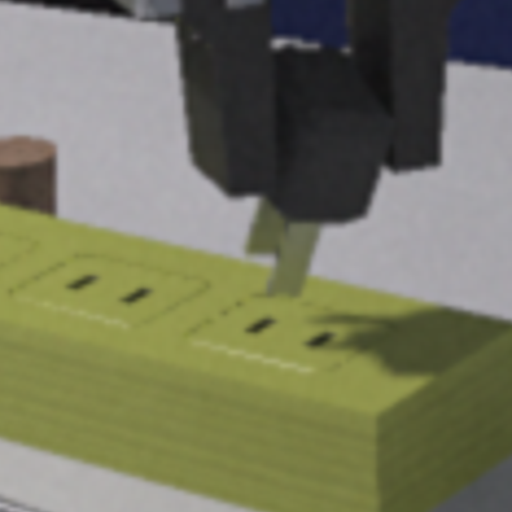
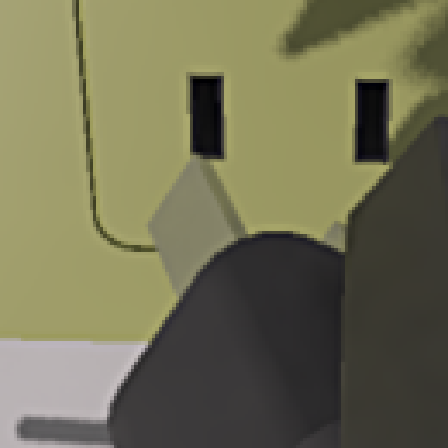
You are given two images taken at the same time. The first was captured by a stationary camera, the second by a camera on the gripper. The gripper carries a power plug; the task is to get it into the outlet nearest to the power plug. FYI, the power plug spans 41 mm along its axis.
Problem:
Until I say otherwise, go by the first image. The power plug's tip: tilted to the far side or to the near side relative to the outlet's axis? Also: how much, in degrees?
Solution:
far side, 10°

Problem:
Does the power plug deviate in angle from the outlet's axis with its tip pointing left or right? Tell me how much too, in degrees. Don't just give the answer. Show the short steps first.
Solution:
Tip at x=270, y=274
30 mm back along its center line: x=314, y=132
If it were straight, that would be at x=265, y=115
The difference has a component of 48.1 px right
At about 5.81 px/mm, that's 48.1 / 5.81 = 8.3 mm
Its tail end leans asin(8.3 / 30) = 16° that way, so its tip points left
So: left, 16°

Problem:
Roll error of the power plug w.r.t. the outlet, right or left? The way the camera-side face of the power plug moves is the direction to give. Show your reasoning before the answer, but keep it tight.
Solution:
Across its tip, its midline runs from x=254, y=274 to x=287, y=275
Matched to the outlet, that would run from x=260, y=279 to x=281, y=269
So it's rolled about 35° left
So: left
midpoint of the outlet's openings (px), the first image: x=290, y=332
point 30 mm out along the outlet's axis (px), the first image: x=285, y=175
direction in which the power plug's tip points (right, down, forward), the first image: [-0.18, 0.82, 0.54]
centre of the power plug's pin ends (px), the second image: x=249, y=223
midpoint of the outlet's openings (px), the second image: x=289, y=120
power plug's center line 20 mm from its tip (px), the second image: x=335, y=390
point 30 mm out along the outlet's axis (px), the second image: x=270, y=365
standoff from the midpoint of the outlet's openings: 11.4 mm
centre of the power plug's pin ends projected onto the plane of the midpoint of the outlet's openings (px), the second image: x=258, y=140
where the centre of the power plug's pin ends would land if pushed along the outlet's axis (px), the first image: x=272, y=333

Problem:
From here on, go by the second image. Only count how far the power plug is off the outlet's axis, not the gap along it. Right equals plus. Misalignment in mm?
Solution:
-2.2 mm

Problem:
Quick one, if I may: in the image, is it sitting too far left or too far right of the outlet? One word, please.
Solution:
left

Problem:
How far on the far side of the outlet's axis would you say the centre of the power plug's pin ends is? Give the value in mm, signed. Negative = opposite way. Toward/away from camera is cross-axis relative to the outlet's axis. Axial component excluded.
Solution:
+2.1

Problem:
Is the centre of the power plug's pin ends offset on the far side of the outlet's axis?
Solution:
yes

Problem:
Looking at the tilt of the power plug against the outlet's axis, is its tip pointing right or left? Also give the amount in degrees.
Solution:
left, 19°

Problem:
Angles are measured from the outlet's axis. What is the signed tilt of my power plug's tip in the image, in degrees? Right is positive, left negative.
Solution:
-19°
